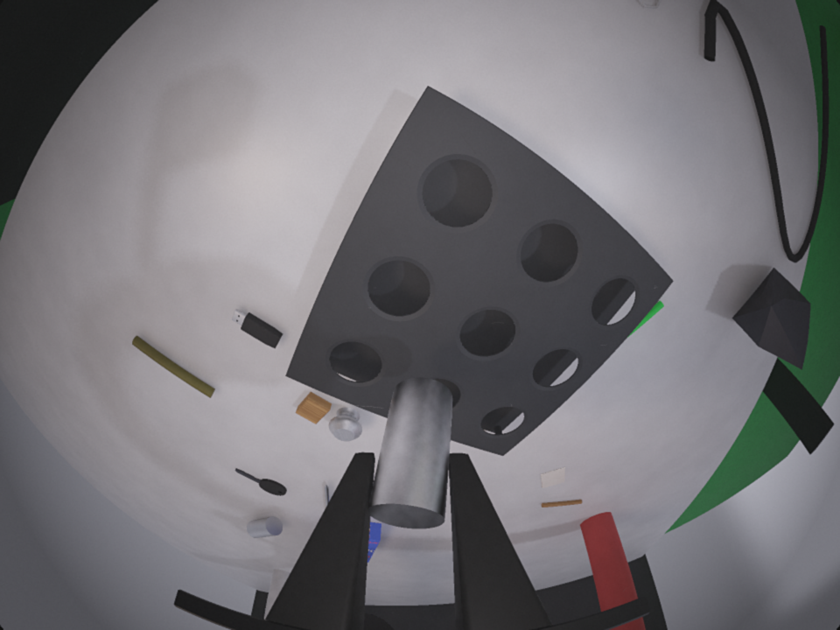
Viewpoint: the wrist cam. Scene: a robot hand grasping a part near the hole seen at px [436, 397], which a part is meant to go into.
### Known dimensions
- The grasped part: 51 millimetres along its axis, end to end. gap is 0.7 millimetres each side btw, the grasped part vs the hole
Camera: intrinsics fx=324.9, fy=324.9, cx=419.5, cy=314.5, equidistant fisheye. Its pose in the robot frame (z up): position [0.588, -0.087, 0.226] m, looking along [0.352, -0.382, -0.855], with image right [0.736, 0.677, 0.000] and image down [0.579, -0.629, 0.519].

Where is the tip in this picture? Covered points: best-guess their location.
(422, 397)
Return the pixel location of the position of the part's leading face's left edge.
(393, 396)
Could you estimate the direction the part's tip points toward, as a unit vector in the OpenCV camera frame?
[0.11, -0.58, 0.81]
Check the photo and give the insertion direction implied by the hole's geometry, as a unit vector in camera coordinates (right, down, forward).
[0.00, -0.52, 0.85]
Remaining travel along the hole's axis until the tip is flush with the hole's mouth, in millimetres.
24.8 mm
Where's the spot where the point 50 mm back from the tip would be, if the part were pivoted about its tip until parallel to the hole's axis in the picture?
(423, 513)
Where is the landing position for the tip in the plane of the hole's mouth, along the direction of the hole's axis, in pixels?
(422, 359)
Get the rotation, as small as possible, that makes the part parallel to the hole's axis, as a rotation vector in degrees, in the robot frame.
[-7, 2, 0]
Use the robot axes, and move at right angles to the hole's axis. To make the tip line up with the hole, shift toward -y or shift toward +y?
-y
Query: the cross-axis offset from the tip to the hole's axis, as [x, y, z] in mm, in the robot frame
[22.6, -14.0, 0.0]
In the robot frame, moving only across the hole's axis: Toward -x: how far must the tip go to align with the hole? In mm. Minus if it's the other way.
-22.6
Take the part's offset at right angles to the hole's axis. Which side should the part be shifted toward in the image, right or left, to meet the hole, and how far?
Right, 6.1 mm
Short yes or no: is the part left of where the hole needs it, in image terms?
Yes
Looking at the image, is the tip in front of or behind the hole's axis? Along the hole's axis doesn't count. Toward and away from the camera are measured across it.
In front
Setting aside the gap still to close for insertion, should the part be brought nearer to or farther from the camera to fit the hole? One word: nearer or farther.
farther
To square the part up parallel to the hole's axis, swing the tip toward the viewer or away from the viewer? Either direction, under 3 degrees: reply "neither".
Away
